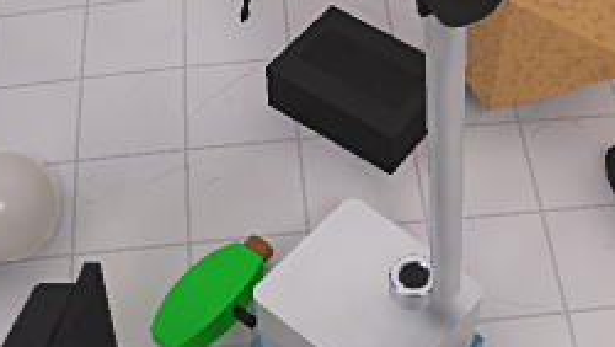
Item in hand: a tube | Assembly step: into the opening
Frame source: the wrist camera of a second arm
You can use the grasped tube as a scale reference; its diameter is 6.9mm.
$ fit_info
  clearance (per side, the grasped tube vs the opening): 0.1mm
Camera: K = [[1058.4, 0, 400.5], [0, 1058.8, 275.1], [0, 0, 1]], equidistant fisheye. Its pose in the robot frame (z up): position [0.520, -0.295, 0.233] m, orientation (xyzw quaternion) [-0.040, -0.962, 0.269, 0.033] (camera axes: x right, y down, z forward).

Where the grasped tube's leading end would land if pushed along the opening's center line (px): (446,287)
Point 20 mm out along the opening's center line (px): (418,226)
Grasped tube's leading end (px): (446,286)
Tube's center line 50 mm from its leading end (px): (446,155)

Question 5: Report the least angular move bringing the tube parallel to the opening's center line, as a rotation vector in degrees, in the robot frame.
[0, -5, 0]

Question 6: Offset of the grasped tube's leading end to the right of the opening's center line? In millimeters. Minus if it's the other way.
8

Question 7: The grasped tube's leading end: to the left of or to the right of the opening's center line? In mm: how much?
Right, 8 mm
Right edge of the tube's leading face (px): (461,287)
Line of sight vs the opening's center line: 31.6°

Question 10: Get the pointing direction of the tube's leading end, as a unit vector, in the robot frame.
[-0.08, 0.00, -1.00]

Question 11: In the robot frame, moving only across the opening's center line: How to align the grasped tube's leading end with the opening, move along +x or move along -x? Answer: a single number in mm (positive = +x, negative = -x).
7

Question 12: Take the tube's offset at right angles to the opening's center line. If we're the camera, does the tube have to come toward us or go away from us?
away from us

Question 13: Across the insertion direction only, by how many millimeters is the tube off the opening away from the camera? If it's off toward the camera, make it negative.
-2 mm
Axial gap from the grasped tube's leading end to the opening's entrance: 0 mm
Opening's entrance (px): (413,274)

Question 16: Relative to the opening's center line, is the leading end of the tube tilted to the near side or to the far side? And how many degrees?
Far side, 1.3°

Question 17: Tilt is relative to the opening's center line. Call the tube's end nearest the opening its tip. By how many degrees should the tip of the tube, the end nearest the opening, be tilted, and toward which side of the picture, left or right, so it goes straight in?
4.5° to the left

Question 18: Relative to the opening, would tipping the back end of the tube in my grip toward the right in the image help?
Yes
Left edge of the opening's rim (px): (398,272)
